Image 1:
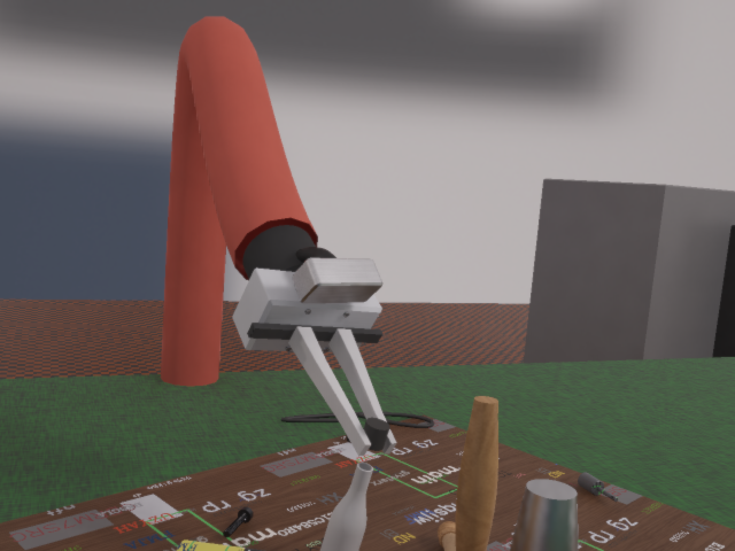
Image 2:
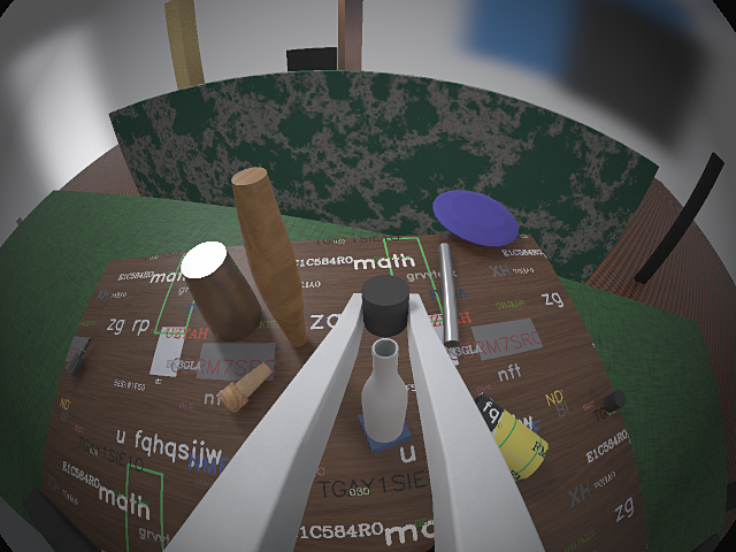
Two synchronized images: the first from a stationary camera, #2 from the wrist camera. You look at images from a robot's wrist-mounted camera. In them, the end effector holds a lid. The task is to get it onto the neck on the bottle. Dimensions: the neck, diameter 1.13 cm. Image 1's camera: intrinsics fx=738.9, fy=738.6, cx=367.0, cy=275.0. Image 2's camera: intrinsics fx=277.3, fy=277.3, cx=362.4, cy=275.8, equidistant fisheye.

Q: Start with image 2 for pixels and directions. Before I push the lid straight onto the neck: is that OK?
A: Yes. It's lined up and straight, so push it straight on.
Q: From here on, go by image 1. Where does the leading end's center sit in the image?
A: (371, 444)
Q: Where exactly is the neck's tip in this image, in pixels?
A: (365, 466)
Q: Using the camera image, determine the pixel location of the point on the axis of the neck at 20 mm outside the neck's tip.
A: (373, 440)
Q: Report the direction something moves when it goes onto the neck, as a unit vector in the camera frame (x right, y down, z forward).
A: [-0.27, 0.93, 0.24]
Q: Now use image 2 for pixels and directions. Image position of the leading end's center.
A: (385, 321)
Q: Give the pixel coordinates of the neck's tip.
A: (385, 347)
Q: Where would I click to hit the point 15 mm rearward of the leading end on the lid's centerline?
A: (385, 290)
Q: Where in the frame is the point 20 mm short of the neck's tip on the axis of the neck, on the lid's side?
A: (385, 314)
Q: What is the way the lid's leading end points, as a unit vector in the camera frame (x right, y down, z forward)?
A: [0.05, 0.80, 0.60]
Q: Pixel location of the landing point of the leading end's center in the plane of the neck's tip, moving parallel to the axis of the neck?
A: (385, 348)
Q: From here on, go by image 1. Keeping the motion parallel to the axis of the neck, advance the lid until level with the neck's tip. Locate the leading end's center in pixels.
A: (364, 466)
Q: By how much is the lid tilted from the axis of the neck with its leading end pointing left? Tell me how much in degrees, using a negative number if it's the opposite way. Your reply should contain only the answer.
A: 0
